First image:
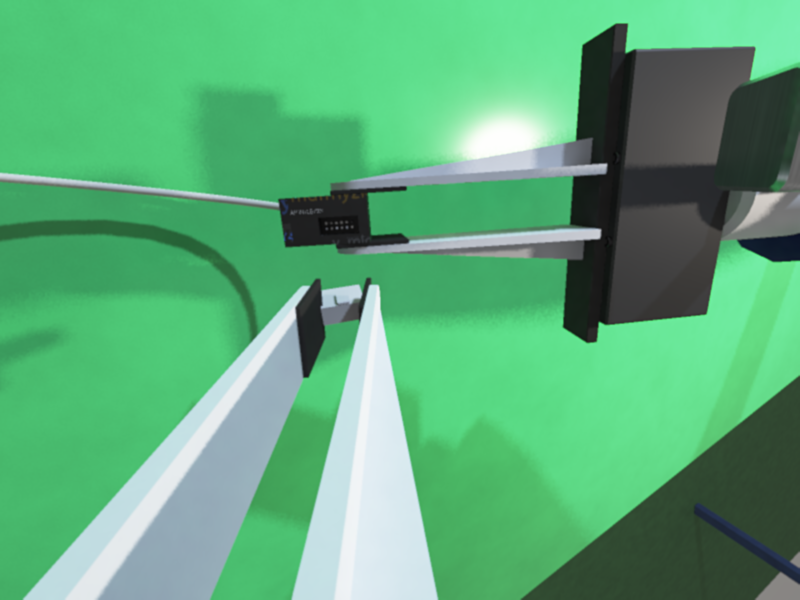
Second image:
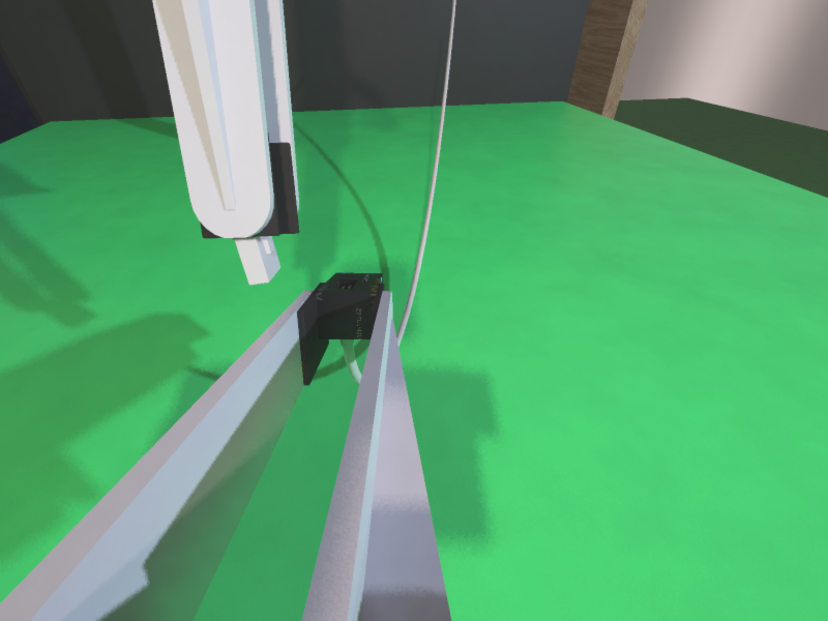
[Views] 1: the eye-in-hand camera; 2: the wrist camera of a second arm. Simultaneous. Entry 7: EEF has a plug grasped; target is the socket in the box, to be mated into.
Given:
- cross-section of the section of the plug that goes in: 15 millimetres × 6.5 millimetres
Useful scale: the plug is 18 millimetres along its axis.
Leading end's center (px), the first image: (341, 294)
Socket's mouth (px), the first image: (338, 225)
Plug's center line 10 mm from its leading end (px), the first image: (343, 304)
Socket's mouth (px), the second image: (345, 283)
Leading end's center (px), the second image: (266, 276)
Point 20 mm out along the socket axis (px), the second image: (343, 224)
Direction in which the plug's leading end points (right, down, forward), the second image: [0.13, 0.90, 0.42]
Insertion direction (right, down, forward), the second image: [-0.02, 0.96, 0.26]
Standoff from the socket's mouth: 1.9 mm
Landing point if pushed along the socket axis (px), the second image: (266, 281)
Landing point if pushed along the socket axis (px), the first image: (342, 293)
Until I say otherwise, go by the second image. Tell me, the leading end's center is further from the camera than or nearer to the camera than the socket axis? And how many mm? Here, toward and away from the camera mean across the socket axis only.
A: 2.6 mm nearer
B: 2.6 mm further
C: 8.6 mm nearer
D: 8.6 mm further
D
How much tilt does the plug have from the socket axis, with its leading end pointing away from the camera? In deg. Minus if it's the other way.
7
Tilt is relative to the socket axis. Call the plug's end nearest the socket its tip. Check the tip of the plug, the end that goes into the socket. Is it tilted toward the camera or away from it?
Away from it
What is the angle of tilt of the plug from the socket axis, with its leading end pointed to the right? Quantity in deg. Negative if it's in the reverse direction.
11
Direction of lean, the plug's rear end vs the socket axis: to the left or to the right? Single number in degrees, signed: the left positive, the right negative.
11
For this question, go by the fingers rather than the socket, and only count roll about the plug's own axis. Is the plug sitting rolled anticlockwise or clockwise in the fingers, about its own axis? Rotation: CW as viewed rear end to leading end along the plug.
Anticlockwise
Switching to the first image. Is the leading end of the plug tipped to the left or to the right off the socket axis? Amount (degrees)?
Left, 10°
